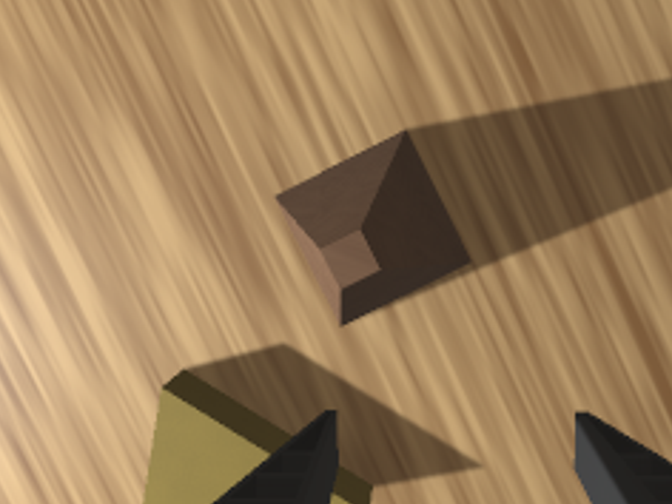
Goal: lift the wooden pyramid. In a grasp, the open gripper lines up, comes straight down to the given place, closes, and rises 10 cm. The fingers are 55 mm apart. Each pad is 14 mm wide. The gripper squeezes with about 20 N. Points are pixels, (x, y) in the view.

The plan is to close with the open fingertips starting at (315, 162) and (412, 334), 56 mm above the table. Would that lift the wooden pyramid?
Yes.
